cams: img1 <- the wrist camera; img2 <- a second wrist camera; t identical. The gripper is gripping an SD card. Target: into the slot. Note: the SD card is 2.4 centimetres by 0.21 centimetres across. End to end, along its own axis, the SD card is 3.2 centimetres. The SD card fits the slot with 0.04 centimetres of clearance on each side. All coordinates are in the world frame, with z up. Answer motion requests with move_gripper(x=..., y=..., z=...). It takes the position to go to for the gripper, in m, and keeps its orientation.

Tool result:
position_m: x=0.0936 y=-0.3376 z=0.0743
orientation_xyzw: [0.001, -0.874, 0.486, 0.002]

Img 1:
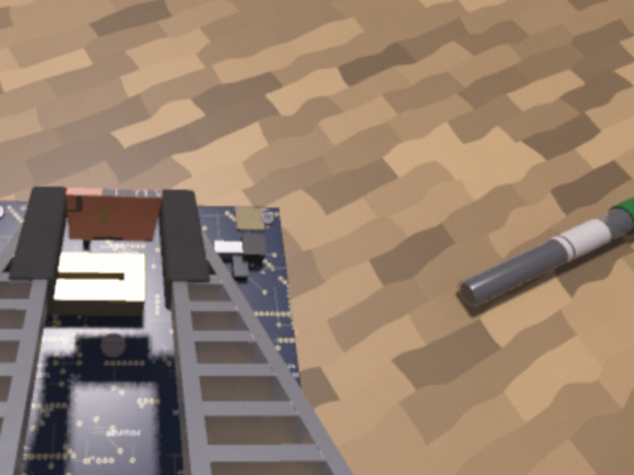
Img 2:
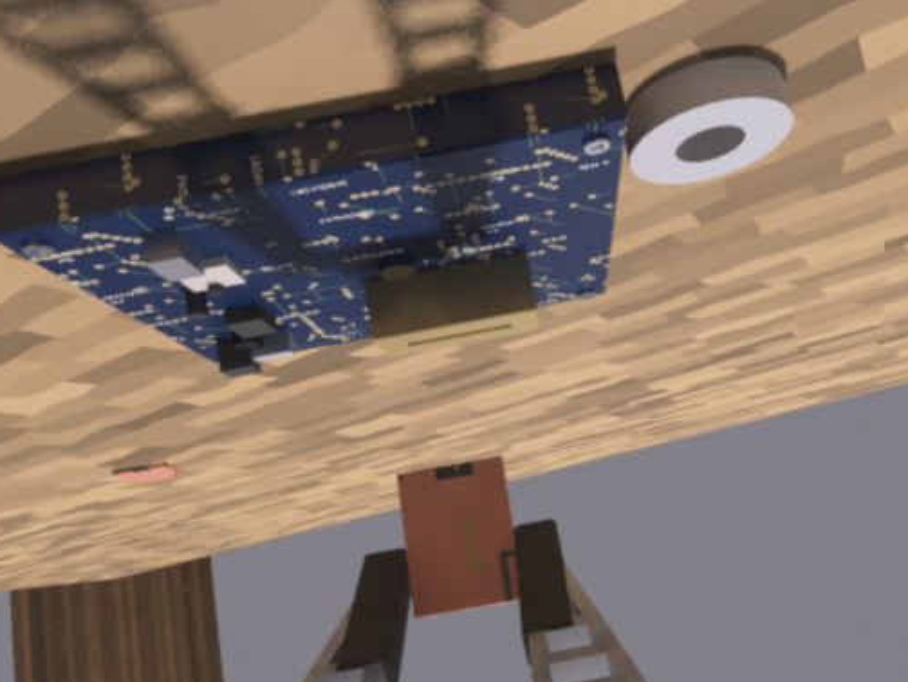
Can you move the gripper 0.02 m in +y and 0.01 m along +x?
move_gripper(x=0.1036, y=-0.3176, z=0.0743)
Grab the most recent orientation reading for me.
[0.001, -0.874, 0.486, 0.002]
